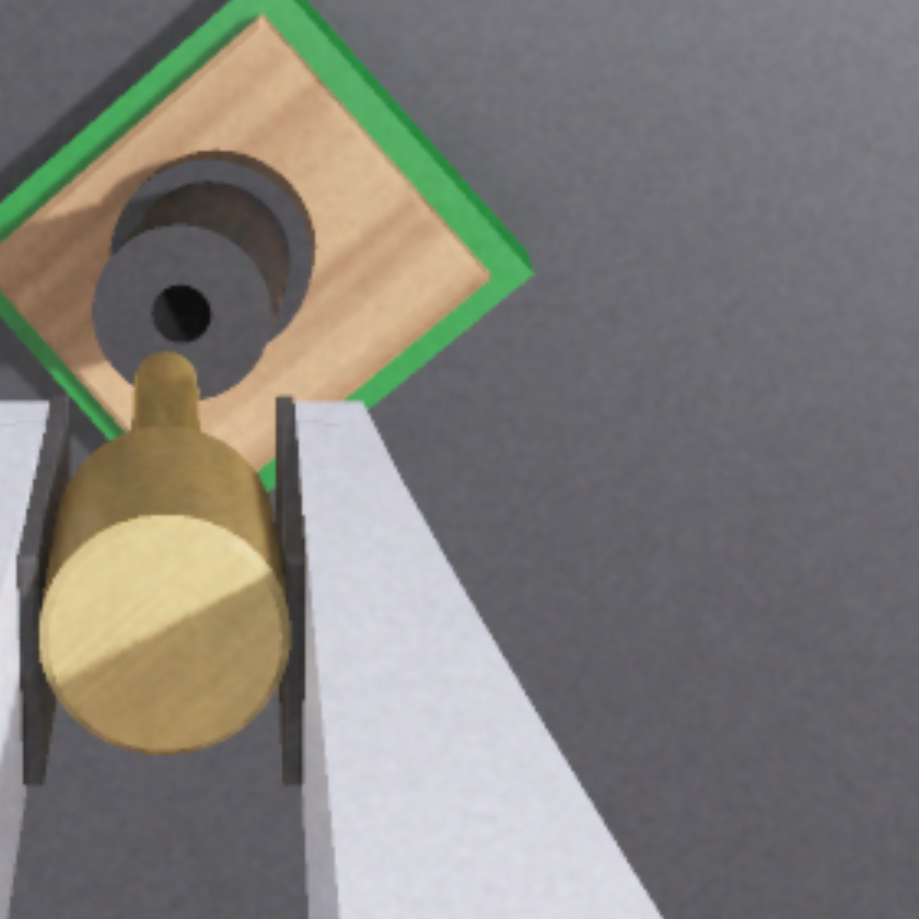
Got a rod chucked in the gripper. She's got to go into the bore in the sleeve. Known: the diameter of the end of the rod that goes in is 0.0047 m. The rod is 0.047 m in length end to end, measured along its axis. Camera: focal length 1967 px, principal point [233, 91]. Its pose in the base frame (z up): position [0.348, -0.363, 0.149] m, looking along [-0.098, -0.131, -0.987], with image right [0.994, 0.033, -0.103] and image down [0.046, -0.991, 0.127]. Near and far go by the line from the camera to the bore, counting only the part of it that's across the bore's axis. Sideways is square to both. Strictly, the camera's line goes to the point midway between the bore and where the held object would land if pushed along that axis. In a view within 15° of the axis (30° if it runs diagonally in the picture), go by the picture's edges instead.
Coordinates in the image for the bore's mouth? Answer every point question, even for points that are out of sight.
[181, 314]

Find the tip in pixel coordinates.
[165, 381]

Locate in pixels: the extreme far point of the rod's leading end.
[151, 408]

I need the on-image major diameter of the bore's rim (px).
60 px

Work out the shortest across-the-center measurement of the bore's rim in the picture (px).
58 px

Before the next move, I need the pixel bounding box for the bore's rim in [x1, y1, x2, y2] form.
[151, 284, 211, 343]

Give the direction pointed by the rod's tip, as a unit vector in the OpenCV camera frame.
[-0.03, -0.13, 0.99]

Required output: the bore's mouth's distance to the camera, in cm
16.4 cm

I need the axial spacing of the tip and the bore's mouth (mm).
16.2 mm

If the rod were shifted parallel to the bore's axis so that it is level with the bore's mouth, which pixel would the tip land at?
[192, 328]

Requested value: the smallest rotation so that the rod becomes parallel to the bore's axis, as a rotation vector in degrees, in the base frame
[0, -8, 0]

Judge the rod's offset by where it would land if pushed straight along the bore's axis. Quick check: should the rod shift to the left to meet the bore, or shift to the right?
It should shift to the left.

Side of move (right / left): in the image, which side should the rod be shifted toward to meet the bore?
Left

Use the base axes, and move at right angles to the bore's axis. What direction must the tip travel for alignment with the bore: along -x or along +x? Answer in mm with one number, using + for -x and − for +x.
1.0

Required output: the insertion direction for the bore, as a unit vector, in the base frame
[0.00, 0.00, -1.00]

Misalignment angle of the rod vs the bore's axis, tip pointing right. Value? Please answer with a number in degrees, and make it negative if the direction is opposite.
-7.1
